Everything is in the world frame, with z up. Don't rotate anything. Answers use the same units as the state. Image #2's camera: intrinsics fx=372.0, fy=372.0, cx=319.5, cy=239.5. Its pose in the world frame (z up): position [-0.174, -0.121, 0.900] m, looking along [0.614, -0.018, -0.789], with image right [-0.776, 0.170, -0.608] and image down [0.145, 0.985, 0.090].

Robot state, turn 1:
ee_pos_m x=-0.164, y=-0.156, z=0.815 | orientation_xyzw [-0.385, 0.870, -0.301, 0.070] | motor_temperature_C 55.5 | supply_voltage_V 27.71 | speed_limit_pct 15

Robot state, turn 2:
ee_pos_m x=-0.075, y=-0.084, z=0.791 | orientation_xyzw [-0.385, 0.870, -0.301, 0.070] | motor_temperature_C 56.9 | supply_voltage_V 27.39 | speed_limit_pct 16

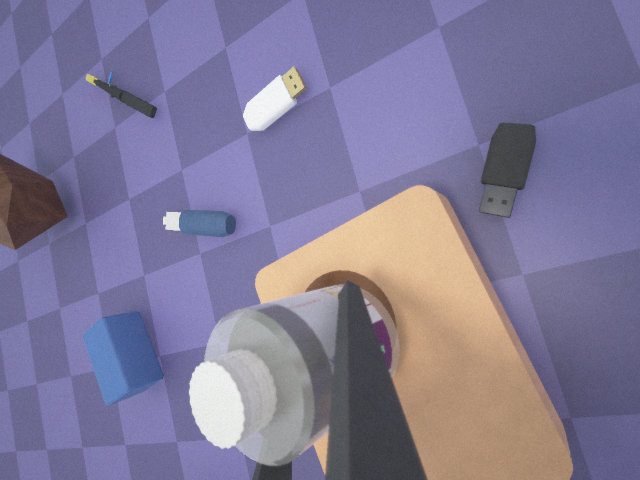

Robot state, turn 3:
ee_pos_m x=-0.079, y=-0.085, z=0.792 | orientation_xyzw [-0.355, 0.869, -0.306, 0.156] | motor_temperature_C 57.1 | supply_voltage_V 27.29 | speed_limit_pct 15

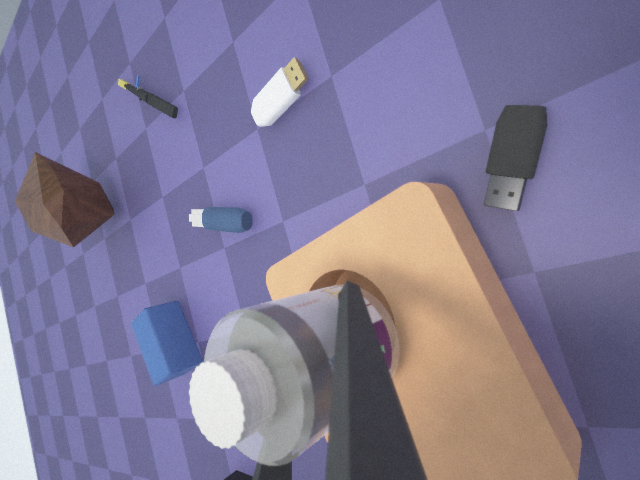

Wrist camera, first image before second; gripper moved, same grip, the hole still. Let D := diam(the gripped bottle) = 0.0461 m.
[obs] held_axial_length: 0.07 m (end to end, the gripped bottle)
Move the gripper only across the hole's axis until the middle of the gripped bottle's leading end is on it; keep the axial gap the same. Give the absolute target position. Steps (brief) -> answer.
Now at x=-0.079, y=-0.085, z=0.792
Move by x=0.005, y=-0.005, z=0.000
x: -0.079 + 0.005 = -0.074
y: -0.085 - 0.005 = -0.090
z: 0.792 + 0.000 = 0.792
Final answer: x=-0.074, y=-0.090, z=0.792
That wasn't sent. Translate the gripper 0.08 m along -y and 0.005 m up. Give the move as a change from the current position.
x=0.000, y=-0.080, z=0.005
